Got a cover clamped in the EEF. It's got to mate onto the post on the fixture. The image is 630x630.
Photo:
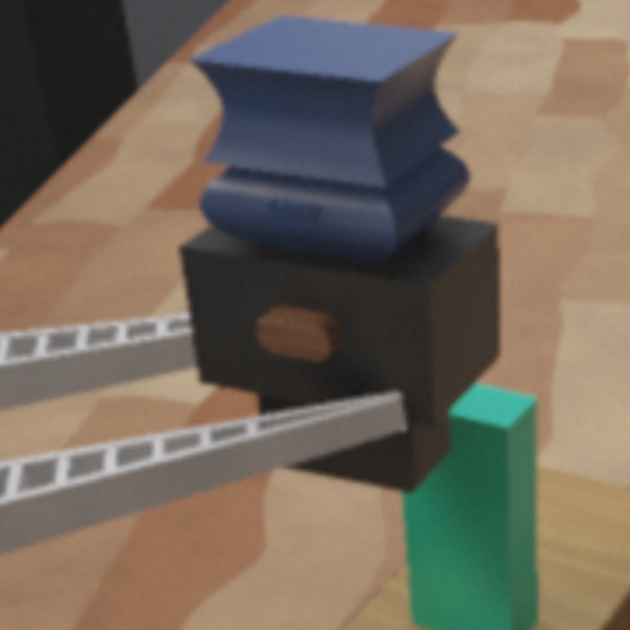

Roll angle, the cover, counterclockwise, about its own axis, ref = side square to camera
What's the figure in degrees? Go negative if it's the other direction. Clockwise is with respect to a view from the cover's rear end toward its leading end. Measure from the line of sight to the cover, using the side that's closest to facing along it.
-28

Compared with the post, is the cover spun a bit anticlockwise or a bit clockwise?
anticlockwise

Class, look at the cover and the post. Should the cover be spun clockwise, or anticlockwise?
clockwise

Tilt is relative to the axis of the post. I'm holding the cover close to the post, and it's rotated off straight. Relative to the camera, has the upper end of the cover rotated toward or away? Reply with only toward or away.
away

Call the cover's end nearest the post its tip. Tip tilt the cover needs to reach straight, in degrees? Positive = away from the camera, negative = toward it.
+2°

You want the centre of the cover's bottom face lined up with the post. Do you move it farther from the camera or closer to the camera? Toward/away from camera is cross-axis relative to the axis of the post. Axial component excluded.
Farther

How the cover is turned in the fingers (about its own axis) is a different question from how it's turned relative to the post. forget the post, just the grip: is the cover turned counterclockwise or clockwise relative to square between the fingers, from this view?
clockwise

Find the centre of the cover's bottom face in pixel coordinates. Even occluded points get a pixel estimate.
[358, 456]

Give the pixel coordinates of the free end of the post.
[466, 398]

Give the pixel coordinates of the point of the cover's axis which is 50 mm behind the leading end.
[336, 170]

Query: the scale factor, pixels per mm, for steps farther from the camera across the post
2.5

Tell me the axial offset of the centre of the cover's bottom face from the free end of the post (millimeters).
2 mm

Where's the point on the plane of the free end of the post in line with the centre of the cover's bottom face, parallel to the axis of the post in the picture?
[359, 465]

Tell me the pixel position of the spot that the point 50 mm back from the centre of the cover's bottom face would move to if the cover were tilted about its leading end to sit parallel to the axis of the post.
[331, 174]

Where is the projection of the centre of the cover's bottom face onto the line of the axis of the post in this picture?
[465, 390]
